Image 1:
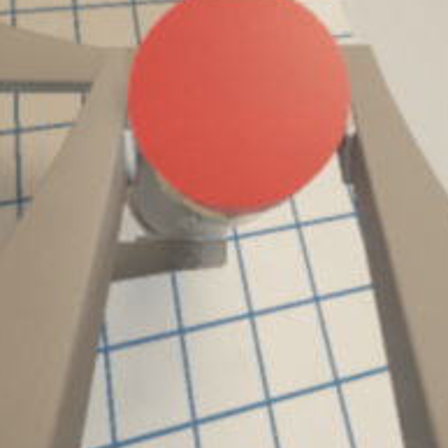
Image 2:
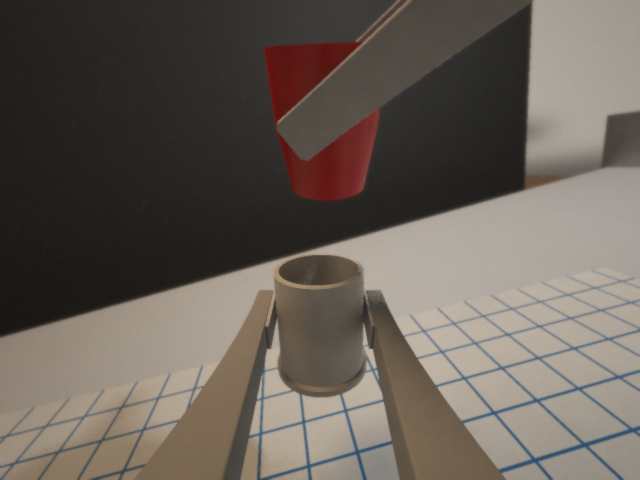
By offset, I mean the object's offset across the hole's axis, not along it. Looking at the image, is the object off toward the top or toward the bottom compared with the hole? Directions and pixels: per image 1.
It's off toward the bottom of the image.
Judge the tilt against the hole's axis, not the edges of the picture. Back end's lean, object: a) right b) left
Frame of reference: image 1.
b
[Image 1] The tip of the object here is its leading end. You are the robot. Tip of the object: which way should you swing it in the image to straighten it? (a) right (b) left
b
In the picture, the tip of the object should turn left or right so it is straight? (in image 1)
left
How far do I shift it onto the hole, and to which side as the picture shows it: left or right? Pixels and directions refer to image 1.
5.0 mm to the right
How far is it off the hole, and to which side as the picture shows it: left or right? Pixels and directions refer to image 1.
5.0 mm to the left
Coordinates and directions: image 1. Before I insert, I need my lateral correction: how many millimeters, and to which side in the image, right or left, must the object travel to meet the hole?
5.0 mm, right
